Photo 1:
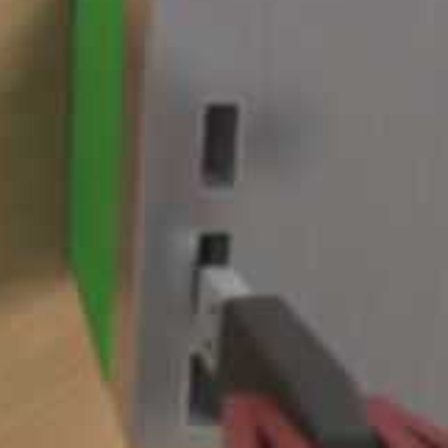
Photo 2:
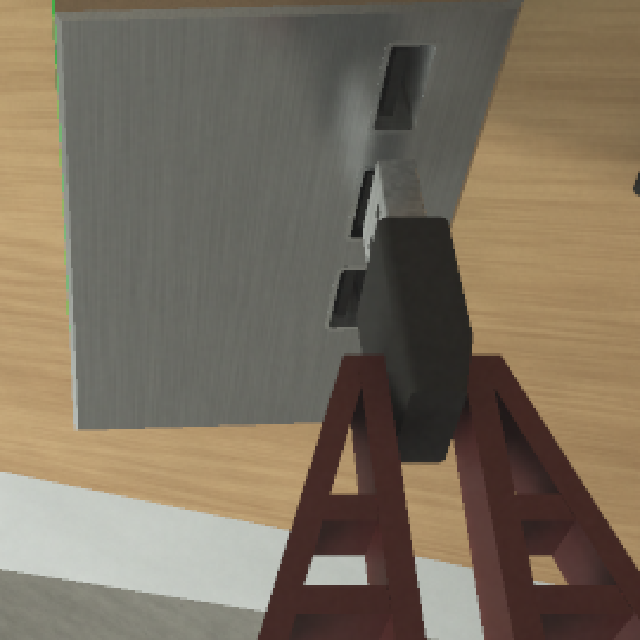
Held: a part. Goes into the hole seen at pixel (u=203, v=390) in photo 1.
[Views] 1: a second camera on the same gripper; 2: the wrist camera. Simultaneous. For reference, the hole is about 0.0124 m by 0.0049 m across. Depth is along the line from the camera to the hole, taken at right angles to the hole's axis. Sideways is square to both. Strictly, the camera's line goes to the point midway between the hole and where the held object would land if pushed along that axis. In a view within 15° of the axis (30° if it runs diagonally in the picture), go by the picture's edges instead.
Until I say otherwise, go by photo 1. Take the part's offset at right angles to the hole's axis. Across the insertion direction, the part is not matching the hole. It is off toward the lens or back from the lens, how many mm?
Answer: Toward the lens, 12.7 mm.

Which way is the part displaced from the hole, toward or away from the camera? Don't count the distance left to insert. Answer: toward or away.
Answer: toward

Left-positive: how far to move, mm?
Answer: 7.3 mm

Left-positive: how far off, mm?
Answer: -7.3 mm

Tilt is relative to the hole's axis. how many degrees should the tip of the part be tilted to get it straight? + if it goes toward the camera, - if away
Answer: -5°

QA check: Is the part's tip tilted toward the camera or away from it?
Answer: The tip is tilted 5° toward the camera.

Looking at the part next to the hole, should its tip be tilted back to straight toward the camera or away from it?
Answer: Its tip should be tilted back away from the camera.
